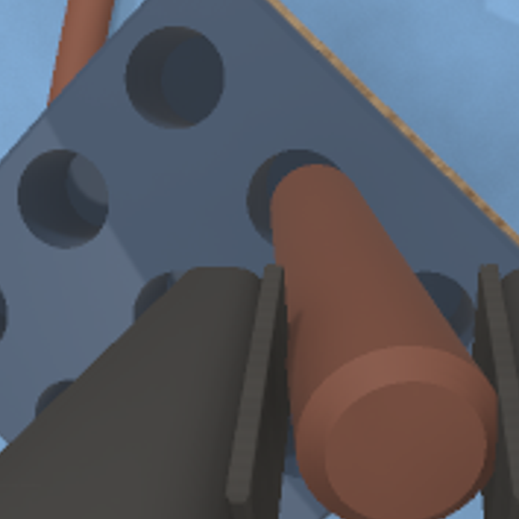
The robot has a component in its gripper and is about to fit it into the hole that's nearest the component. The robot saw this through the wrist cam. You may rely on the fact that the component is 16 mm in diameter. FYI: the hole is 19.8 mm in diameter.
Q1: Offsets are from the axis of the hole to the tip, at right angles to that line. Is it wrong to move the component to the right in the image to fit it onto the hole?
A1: Yes
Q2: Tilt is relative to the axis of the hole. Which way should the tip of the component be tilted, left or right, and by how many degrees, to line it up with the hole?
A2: Right, 8.3 degrees
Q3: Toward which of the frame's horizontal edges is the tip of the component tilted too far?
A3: Toward the top edge
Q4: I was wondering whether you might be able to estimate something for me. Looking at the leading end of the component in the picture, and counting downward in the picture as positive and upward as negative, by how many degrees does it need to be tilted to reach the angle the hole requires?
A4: +3.9°
